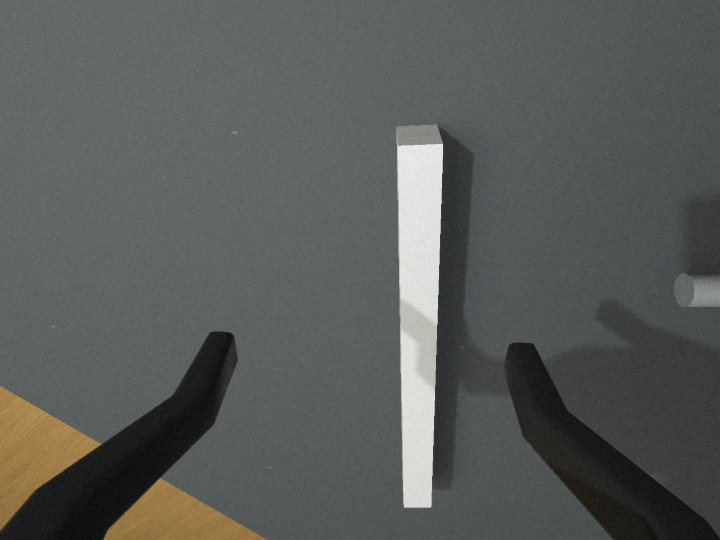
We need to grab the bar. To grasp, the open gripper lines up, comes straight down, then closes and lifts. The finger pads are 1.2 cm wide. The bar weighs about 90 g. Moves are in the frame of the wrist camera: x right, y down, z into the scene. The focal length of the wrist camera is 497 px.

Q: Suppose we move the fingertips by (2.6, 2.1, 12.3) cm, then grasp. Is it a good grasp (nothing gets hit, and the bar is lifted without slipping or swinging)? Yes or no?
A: Yes
